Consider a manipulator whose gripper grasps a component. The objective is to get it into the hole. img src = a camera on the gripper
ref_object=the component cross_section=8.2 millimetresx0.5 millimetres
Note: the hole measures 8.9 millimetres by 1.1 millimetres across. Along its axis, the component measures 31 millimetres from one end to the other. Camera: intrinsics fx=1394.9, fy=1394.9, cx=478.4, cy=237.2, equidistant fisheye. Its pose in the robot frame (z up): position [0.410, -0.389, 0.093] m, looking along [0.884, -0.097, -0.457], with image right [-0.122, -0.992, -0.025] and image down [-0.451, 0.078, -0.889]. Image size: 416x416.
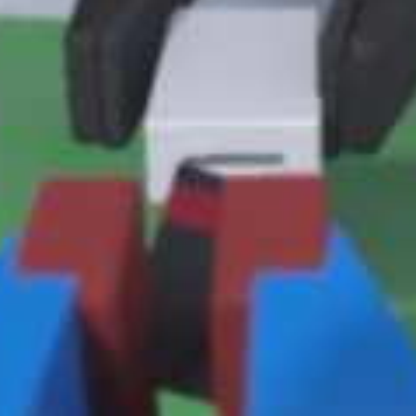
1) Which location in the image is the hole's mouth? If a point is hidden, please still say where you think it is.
(233, 163)
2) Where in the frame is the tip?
(226, 178)
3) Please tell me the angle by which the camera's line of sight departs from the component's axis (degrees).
25
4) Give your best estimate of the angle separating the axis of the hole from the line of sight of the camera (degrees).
24
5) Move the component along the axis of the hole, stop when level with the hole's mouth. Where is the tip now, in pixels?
(233, 109)
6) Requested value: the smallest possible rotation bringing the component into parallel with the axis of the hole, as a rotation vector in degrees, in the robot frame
[0, 0, 3]
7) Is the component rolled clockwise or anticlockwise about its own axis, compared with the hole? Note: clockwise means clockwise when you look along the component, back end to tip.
Clockwise
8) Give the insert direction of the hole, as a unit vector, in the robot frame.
[1.00, 0.00, 0.00]
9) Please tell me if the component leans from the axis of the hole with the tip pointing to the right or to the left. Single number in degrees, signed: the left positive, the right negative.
-3
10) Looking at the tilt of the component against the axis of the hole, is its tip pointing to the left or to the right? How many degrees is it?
3 degrees right
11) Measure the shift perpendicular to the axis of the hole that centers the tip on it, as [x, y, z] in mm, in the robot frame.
[0.0, 0.5, -5.2]
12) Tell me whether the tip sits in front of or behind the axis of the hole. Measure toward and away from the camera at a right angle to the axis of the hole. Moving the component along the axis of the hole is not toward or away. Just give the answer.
In front
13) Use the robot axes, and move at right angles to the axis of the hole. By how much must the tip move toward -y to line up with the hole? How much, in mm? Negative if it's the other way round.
-0.5
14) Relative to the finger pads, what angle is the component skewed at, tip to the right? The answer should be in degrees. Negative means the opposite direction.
3
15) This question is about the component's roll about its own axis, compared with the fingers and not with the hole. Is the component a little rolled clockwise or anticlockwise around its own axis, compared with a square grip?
Clockwise
